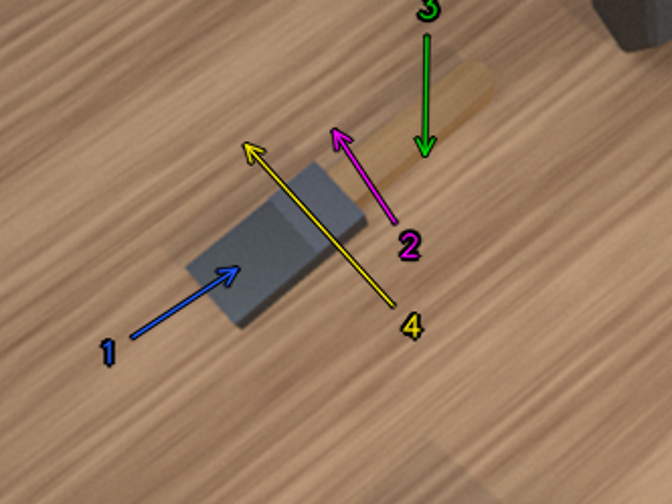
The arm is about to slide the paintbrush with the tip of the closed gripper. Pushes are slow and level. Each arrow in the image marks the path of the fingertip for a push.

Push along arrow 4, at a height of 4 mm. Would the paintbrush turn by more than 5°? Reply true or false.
true
